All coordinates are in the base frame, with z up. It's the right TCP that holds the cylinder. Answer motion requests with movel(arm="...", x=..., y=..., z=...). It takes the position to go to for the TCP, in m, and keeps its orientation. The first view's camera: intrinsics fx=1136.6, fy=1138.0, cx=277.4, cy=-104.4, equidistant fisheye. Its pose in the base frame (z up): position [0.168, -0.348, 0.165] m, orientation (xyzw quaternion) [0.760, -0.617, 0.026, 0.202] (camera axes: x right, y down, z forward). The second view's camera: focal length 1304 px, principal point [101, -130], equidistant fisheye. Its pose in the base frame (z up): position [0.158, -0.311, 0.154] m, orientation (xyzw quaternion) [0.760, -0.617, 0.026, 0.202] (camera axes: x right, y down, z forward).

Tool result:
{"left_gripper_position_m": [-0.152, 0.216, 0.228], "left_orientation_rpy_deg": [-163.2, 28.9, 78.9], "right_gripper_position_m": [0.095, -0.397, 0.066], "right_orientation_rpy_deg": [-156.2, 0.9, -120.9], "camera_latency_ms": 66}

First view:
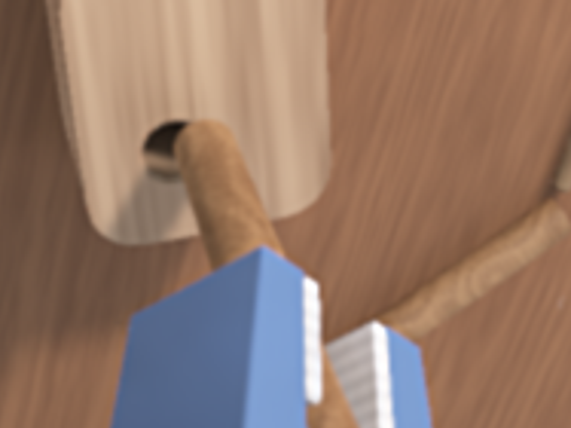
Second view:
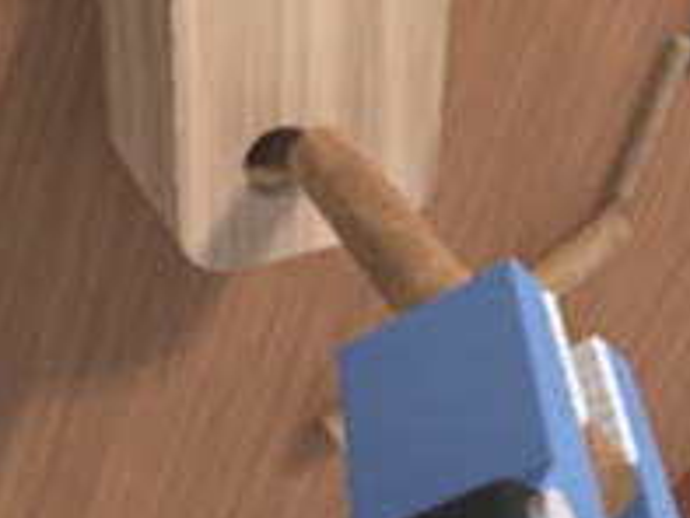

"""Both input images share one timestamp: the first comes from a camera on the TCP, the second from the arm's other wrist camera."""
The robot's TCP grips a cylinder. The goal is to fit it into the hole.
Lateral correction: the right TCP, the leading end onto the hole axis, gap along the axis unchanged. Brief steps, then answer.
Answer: Now at [0.095, -0.397, 0.066]
Move by [-0.004, 0.003, 0.000]
x: 0.095 - 0.004 = 0.091
y: -0.397 + 0.003 = -0.394
z: 0.066 + 0.000 = 0.066
Answer: movel(arm="right", x=0.091, y=-0.394, z=0.066)

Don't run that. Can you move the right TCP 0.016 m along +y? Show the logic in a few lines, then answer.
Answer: Now at [0.095, -0.397, 0.066]
Move by [0.000, 0.016, 0.000]
x: 0.095 + 0.000 = 0.095
y: -0.397 + 0.016 = -0.381
z: 0.066 + 0.000 = 0.066
Answer: movel(arm="right", x=0.095, y=-0.381, z=0.066)

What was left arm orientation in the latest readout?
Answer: [-163.2, 28.9, 78.9]
